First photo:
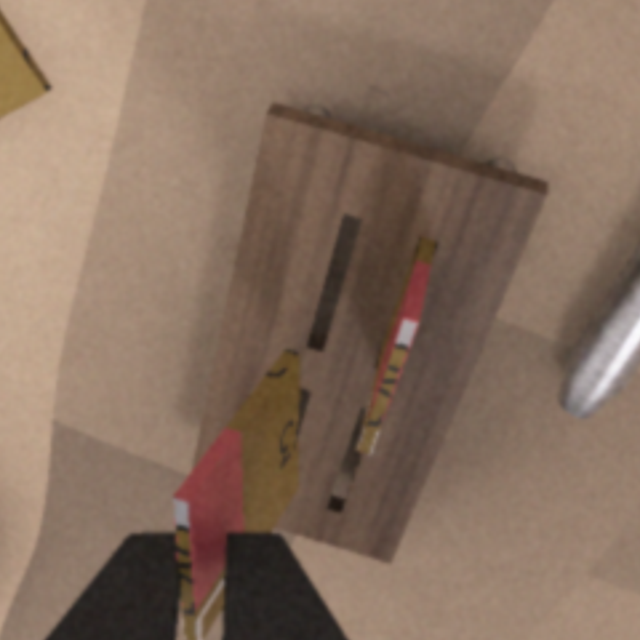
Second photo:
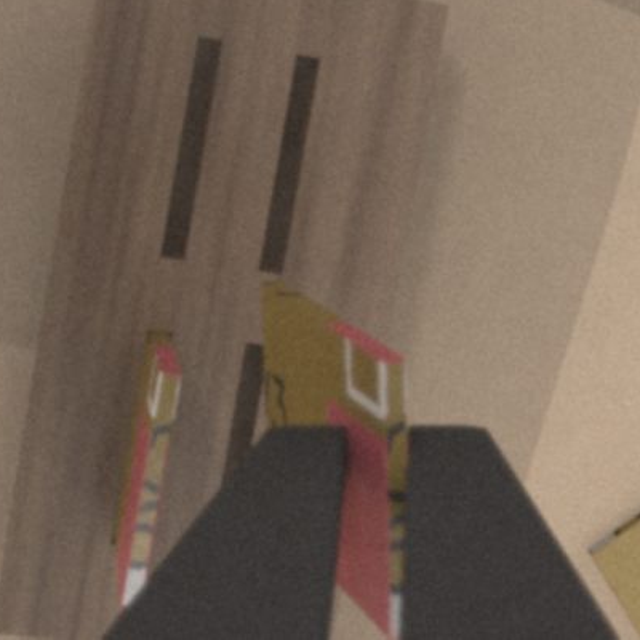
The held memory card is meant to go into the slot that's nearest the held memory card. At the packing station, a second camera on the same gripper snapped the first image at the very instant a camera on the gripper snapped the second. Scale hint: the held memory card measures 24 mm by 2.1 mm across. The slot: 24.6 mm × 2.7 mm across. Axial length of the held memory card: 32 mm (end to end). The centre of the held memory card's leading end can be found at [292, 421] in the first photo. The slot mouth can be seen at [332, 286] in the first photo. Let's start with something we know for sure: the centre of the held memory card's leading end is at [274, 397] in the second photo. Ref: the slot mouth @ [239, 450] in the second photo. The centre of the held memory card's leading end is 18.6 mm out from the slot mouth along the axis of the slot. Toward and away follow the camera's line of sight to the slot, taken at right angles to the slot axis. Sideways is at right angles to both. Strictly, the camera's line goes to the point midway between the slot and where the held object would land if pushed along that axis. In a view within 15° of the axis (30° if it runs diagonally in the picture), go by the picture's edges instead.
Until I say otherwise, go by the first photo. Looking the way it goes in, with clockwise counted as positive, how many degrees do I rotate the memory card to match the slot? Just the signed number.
+13

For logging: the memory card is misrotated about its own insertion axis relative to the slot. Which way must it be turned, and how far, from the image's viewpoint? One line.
clockwise 13 degrees

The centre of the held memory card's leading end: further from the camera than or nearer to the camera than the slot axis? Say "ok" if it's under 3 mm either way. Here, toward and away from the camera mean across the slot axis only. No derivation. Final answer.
Further

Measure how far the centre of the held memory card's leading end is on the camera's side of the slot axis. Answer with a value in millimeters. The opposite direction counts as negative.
-10.7

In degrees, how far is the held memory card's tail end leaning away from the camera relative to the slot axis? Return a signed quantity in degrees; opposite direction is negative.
0

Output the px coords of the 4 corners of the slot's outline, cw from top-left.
[343, 213], [362, 218], [323, 352], [305, 347]

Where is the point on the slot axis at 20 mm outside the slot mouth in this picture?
[305, 369]

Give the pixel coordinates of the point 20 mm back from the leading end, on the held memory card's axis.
[230, 511]

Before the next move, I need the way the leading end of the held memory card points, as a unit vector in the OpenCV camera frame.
[0.41, -0.53, 0.74]

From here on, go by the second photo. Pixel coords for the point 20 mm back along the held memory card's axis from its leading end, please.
[345, 457]

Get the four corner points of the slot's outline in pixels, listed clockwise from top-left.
[245, 342], [269, 345], [232, 556], [208, 553]

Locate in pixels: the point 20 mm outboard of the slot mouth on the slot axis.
[260, 504]

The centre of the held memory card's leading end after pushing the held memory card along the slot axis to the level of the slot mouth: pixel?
[253, 357]

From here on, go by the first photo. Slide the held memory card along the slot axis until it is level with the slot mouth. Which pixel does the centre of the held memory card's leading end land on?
[318, 342]
